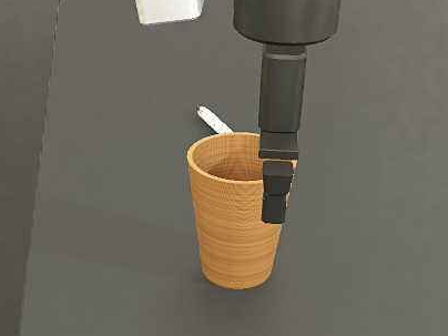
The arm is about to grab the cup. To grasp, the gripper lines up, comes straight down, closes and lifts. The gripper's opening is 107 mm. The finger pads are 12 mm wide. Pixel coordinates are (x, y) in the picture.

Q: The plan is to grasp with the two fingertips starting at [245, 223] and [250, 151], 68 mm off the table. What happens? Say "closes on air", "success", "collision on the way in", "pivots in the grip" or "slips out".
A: success
